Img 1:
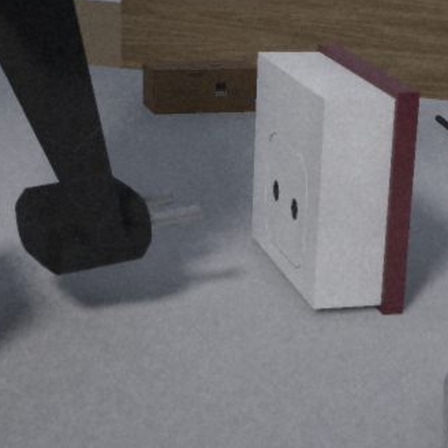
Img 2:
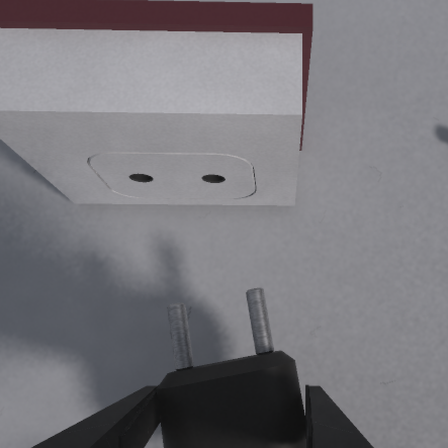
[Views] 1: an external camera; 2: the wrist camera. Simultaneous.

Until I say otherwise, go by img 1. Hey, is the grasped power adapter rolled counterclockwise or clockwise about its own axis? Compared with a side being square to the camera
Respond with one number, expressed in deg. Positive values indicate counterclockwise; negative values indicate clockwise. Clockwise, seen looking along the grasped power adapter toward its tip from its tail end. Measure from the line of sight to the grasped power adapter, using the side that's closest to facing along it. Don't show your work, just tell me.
-18

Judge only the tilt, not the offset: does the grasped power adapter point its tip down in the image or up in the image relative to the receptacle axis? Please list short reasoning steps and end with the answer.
Tip at [186, 203]
30 mm back along its center line: [80, 223]
If it were straight, that would be at [74, 207]
The difference has a component of 16.2 px down in the image
At about 3.82 px/mm, that's 16.2 / 3.82 = 4.2 mm
Its tail end leans asin(4.2 / 30) = 8° that way, so its tip points up in the image
Answer: Up

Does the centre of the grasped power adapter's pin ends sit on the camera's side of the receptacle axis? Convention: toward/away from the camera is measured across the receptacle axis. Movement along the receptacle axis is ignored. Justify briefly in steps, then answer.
Img 1: tip at [186, 203], receptacle at [285, 199]
Img 2: tip at [215, 296], receptacle at [177, 178]
Let g be the gap along the axis, d the offset away from img 1's camera, and s the offset downward in img 1
s ≈ 0.2 mm
In img 1 it looks 26.9 mm out along the axis: 0.96 g + 0.28 d = 26.9
In img 2 it looks 10.9 mm across the axis (right is positive): -0.88 d + 0.48 s = 10.9
Solving: g = 31.6 mm, d = -12.3 mm
Answer: Yes

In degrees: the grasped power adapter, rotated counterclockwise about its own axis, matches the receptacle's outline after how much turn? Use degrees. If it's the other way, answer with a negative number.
-2

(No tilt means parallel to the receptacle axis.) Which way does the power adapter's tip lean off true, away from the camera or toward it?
Away

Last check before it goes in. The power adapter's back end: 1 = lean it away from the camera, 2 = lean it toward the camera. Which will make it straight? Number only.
1

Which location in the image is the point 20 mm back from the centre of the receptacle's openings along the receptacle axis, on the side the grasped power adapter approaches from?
[217, 202]

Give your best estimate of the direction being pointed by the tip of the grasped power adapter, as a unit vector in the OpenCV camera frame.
[0.87, -0.21, 0.45]

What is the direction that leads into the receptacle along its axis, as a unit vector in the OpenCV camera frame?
[0.94, -0.06, 0.32]

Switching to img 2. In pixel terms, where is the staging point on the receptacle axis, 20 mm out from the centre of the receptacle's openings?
[171, 252]

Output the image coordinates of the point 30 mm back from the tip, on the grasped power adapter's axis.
[235, 427]

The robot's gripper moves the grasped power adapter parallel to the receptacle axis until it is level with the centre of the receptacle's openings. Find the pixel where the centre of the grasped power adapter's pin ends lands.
[221, 174]

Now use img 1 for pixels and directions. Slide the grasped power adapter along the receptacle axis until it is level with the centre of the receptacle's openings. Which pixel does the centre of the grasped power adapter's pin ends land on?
[297, 199]
